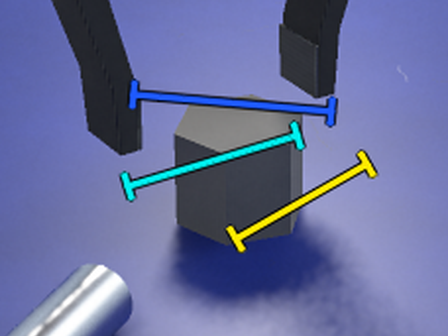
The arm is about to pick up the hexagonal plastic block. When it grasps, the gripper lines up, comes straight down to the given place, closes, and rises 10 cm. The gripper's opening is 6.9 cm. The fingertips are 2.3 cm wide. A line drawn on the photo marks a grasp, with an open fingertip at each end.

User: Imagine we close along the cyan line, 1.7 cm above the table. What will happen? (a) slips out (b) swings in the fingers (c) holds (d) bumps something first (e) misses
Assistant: c
